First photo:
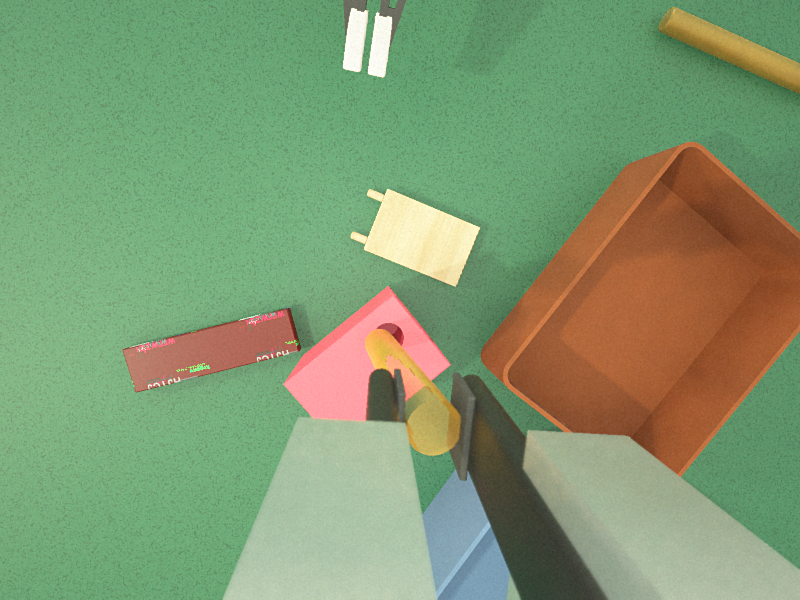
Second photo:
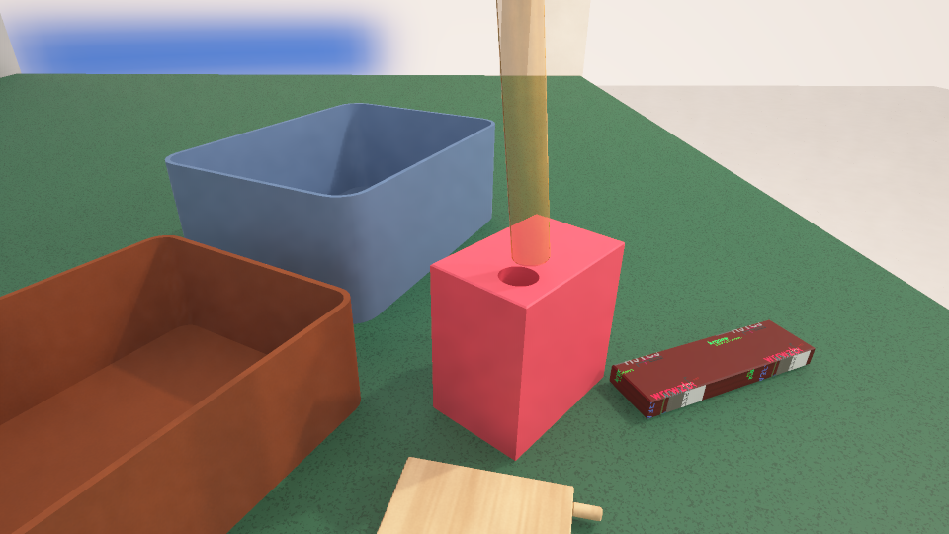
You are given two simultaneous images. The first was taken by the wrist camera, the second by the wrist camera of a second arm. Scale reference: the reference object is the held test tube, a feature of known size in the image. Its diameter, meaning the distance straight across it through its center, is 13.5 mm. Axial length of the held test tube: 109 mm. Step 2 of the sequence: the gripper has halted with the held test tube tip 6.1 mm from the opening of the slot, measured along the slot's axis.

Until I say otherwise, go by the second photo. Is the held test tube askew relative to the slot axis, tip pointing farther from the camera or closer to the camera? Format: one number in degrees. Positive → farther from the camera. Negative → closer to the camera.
1
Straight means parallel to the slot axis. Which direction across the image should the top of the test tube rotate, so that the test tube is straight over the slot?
Right
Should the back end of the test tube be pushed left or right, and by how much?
Right, 6°
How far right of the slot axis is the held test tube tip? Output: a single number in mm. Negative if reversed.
3.9
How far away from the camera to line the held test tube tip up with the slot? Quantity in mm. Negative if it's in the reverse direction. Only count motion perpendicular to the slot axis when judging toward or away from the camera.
-2.4
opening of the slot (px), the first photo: (388, 338)
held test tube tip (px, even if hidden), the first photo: (379, 343)
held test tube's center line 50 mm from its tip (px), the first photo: (396, 369)
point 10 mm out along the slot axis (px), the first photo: (389, 341)
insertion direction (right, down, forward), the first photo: [-0.07, -0.10, 0.99]
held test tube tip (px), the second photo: (530, 258)
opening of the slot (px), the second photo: (518, 276)
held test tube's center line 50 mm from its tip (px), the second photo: (524, 115)
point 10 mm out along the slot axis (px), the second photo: (520, 250)
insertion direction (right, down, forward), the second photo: [-0.02, 0.88, 0.47]
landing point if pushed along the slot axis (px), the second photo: (529, 273)
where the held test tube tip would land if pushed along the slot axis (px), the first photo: (379, 340)
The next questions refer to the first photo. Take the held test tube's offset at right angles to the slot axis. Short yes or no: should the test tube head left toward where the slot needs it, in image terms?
No
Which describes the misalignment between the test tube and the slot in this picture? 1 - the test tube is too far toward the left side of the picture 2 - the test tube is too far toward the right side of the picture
1
